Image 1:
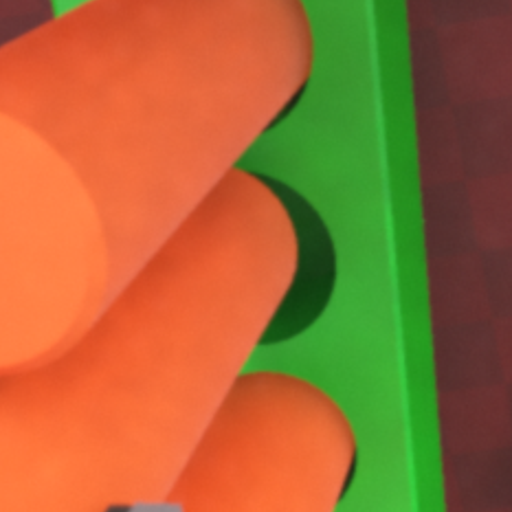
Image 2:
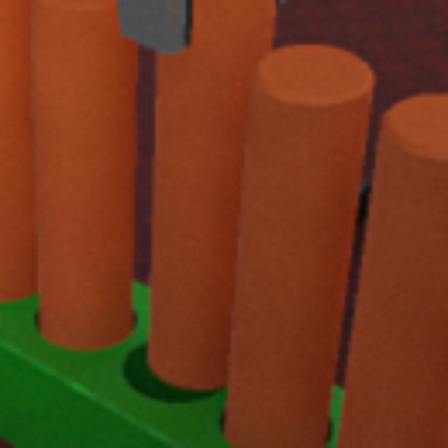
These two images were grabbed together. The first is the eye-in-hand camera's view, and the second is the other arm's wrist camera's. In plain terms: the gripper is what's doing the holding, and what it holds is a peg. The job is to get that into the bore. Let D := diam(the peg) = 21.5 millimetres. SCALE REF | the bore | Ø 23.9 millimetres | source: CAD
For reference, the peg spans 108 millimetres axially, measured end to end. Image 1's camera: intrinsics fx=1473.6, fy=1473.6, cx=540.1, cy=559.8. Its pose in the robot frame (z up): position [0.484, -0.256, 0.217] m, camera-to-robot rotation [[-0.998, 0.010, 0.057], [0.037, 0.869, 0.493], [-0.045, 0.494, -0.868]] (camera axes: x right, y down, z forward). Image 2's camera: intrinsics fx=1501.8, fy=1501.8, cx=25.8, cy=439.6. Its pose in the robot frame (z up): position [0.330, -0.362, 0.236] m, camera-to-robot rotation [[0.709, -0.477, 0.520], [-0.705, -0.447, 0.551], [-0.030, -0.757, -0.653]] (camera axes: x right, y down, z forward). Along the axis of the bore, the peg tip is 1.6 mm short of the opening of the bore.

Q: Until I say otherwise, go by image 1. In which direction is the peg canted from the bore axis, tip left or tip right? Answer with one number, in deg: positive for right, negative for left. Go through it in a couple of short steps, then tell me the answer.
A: Tip at (216, 242)
50 mm back along its center line: (99, 394)
If it were straight, that would be at (99, 394)
The difference has a component of 0.0 px right
At about 9.78 px/mm, that's 0.0 / 9.78 = 0.0 mm
Its back end leans asin(0.0 / 50) = 0° that way
=> 0
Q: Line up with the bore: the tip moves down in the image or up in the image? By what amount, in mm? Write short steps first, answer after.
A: Tip at (216, 242), bore at (247, 260)
Gap along the axis ≈ 1.6 mm
Pushed straight in, it lands at (219, 238)
Its miss has a component of 21.5 px up in the image
Scale that way ≈ 7.43 px/mm
Offset = 21.5 / 7.43 = 2.9 mm
=> down, 2.9 mm
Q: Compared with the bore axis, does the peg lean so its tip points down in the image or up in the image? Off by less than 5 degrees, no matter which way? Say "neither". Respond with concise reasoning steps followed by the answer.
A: Tip at (216, 242)
50 mm back along its center line: (99, 394)
If it were straight, that would be at (99, 394)
The difference has a component of 0.0 px down in the image
At about 9.27 px/mm, that's 0.0 / 9.27 = 0.0 mm
Its back end leans asin(0.0 / 50) = 0° that way
=> neither
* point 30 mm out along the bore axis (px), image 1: (189, 343)
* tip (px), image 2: (196, 362)
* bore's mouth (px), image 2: (176, 369)
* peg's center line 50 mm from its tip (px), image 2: (208, 163)
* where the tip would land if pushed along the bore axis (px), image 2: (196, 368)
